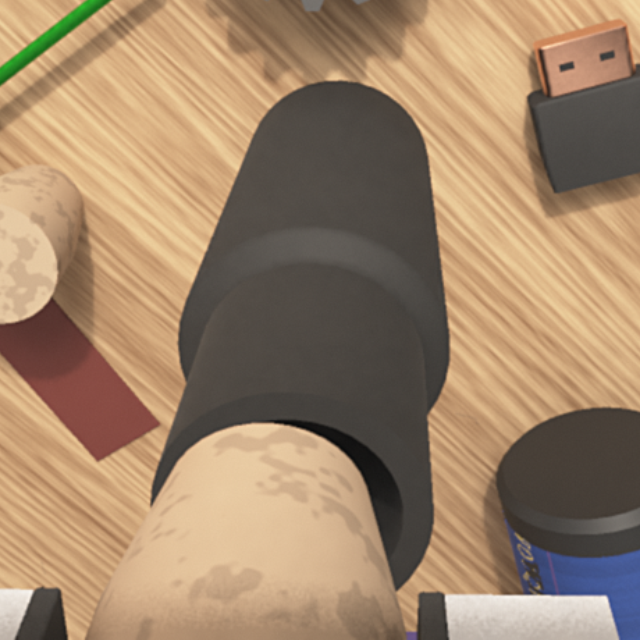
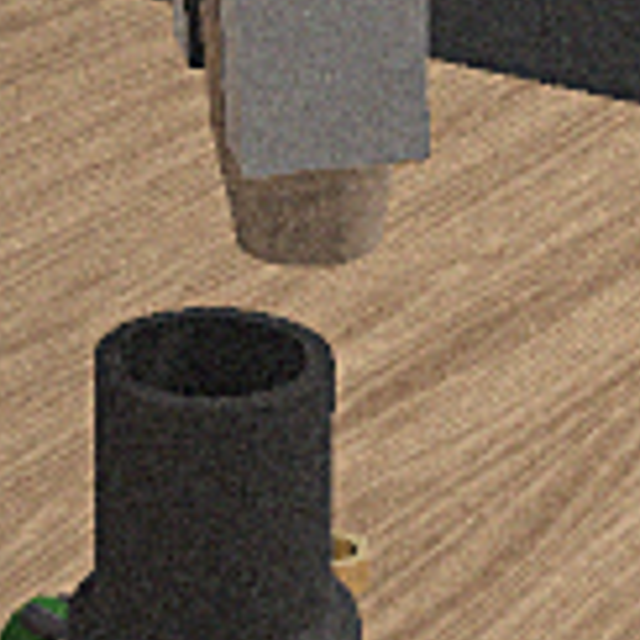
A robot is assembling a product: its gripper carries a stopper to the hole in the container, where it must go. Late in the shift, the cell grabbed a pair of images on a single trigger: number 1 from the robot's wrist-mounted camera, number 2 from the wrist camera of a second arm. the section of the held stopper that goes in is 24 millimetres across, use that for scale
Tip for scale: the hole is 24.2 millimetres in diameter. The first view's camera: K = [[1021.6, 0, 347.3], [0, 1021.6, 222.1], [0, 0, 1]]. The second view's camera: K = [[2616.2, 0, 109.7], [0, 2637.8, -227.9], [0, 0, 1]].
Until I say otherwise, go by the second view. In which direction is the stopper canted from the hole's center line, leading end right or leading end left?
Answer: right
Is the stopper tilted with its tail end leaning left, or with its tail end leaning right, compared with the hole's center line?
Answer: left
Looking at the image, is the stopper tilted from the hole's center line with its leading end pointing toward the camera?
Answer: no
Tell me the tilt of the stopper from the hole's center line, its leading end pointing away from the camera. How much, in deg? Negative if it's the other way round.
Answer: +2
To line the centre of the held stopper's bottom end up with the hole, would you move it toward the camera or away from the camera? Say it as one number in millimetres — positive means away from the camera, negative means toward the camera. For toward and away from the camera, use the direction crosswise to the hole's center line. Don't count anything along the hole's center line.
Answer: -3.1
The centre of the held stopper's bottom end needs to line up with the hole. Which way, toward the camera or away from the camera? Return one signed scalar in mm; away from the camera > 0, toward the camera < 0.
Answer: -3.1
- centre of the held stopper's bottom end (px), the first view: (267, 508)
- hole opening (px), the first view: (291, 514)
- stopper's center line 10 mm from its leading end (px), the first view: (256, 590)
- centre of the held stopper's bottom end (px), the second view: (309, 237)
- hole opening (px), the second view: (213, 356)
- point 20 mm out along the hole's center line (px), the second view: (214, 206)
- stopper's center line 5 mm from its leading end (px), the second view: (308, 200)
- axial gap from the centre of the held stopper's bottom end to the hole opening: 14.9 mm
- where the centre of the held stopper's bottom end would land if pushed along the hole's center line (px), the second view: (308, 347)
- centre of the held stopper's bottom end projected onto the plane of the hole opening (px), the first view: (282, 416)
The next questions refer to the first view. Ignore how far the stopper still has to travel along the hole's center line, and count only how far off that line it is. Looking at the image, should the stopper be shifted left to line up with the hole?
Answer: No
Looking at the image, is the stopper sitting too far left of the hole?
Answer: Yes
